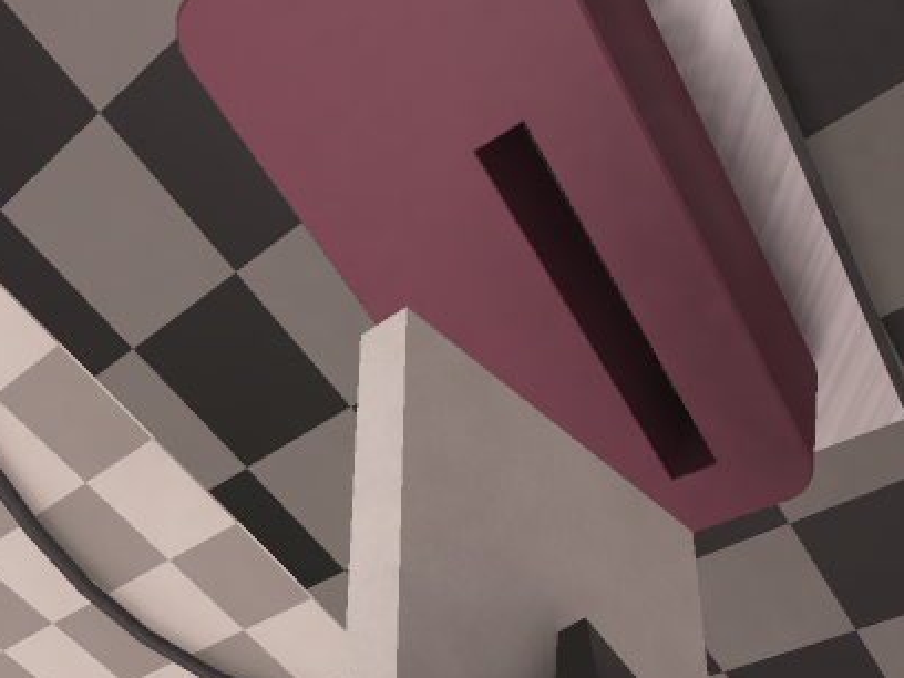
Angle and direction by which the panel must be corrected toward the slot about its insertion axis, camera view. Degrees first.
3.5° clockwise
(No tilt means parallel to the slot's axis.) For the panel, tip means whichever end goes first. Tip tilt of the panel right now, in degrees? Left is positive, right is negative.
+17.7°
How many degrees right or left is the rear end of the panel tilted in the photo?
17.7° right.
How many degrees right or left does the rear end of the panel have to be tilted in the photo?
17.7° left.
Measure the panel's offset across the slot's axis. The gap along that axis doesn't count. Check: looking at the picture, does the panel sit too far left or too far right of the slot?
Too far left
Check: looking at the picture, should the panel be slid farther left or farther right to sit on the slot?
Farther right
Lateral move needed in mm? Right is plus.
1.4 mm
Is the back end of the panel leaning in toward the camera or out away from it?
away
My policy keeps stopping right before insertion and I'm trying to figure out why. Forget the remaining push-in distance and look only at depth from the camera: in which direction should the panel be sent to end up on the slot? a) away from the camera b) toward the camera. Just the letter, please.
a
